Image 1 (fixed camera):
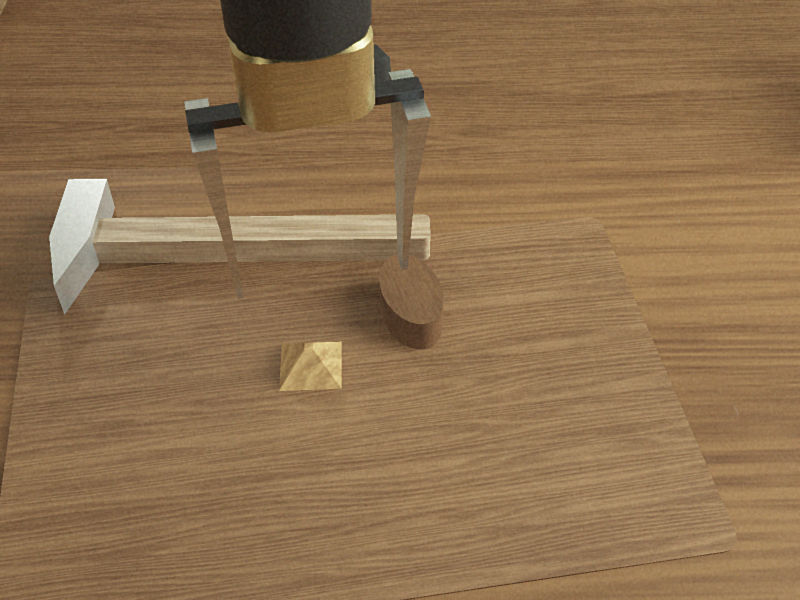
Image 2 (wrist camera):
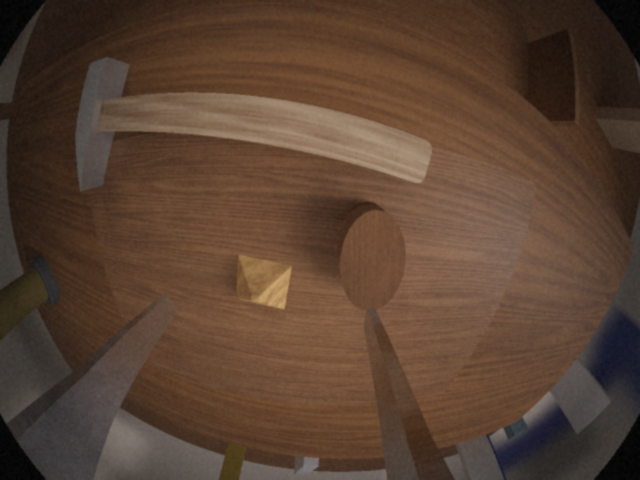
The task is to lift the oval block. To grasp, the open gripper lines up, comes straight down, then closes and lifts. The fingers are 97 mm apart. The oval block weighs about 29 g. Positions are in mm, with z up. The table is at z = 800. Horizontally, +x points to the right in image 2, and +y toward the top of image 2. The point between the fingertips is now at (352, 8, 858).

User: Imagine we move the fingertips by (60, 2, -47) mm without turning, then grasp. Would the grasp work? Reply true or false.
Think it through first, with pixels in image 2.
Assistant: Open fingertips: (294, 264) and (438, 264)
Their height above the table: 11 mm
Way in: clear.
The fingers overlap it by 14 mm from their tips.
Width at the pads: 37 mm
Once gripped, the pads press on it head-on.
Weight: about 29 g
Center of mass: (369, 257), 6 mm horizontally from the middle of where it's gripped
The pads can hold that.
Answer: true

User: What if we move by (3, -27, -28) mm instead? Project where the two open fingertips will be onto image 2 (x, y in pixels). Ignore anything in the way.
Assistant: (209, 312) and (358, 320)

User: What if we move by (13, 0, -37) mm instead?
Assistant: (219, 272) and (375, 276)

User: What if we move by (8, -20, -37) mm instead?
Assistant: (218, 297) and (364, 303)

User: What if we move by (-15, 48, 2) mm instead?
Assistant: (126, 216) and (335, 211)

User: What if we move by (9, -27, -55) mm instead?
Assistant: (230, 292) and (361, 297)

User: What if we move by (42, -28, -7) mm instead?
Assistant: (257, 342) and (427, 340)

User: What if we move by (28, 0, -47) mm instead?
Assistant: (245, 266) and (394, 268)

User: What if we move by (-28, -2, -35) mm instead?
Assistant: (169, 272) and (307, 281)
